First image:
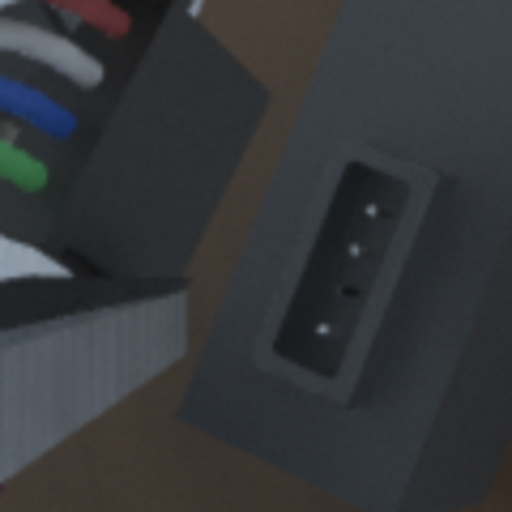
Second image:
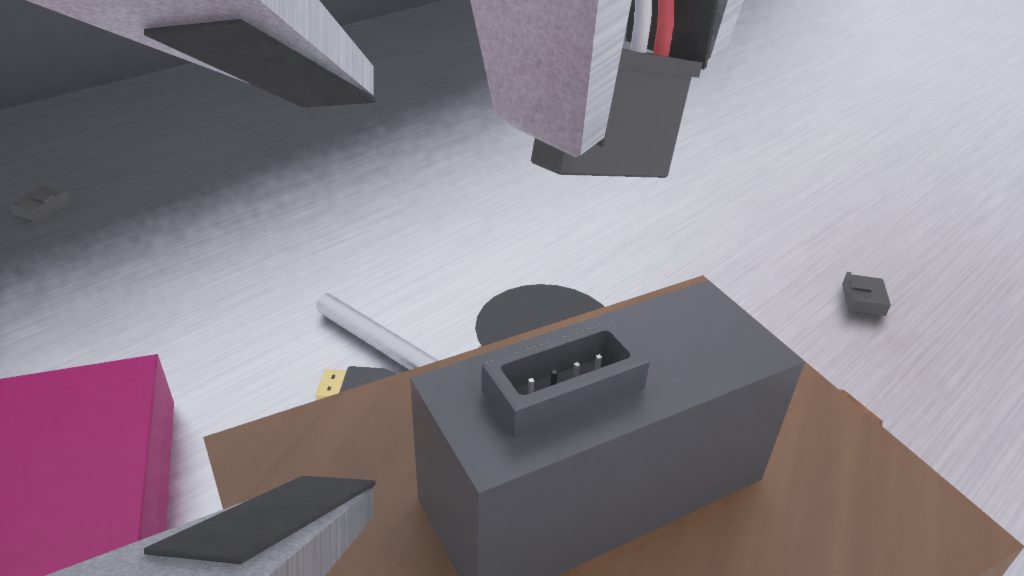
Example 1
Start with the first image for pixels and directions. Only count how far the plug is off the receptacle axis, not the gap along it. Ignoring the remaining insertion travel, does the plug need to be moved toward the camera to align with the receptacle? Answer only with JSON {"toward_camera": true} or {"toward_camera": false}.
{"toward_camera": true}
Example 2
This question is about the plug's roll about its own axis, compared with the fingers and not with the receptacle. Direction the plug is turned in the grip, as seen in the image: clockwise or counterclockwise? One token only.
clockwise
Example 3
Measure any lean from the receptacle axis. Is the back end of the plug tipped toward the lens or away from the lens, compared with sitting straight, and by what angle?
Away from the lens, 10°
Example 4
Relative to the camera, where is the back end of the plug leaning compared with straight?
Away from the camera
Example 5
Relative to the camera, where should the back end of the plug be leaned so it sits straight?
Toward the camera
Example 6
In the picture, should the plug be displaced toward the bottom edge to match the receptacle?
Yes
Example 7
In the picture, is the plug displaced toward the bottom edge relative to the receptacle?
No
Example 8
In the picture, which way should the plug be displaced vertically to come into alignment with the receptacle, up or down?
Down
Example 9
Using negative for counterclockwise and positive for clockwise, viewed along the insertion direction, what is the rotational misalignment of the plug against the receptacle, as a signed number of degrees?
-5°
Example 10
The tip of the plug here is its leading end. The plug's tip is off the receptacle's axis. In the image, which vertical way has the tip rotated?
Down
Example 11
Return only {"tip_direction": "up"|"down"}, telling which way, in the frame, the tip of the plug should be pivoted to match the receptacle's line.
{"tip_direction": "up"}
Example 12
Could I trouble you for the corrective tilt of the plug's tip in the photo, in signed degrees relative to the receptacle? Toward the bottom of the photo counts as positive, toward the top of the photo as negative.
-17°
